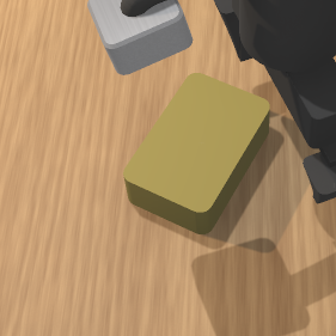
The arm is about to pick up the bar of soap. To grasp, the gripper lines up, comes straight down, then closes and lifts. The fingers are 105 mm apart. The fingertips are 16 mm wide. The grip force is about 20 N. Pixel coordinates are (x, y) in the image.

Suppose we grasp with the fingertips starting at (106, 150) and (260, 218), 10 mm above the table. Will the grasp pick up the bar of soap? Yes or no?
Yes
